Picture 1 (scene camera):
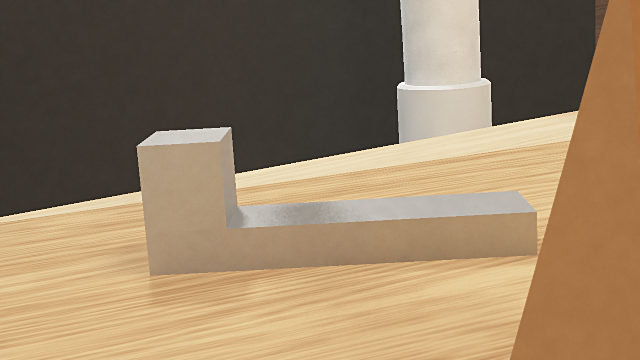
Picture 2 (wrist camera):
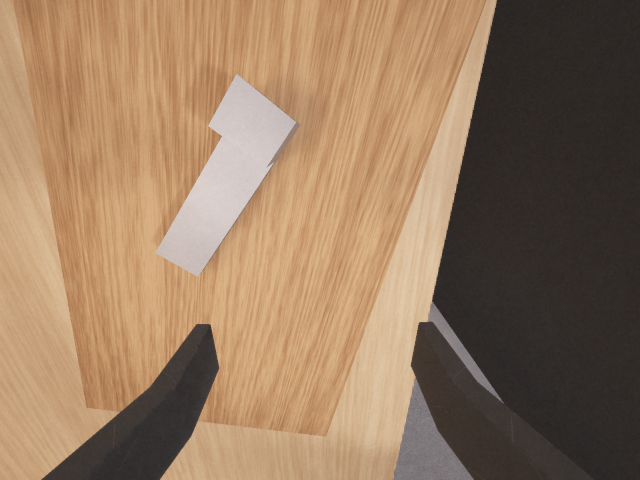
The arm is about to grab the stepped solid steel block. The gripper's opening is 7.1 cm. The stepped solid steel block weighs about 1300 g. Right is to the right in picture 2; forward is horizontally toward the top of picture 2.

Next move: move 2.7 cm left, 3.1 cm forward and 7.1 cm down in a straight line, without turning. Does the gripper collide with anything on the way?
No.
